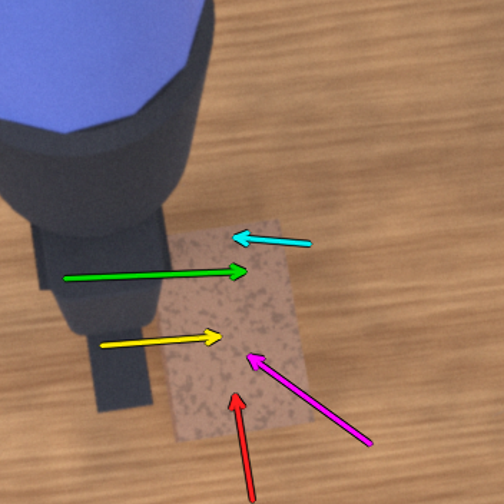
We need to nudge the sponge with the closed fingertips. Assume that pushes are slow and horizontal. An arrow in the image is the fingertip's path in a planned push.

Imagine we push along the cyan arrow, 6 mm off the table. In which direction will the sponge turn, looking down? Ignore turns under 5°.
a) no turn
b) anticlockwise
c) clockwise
b
